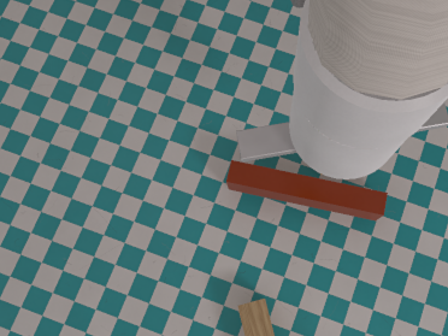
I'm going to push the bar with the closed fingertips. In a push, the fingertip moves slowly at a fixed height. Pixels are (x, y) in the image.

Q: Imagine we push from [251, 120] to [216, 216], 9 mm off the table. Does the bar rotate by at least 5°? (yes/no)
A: yes
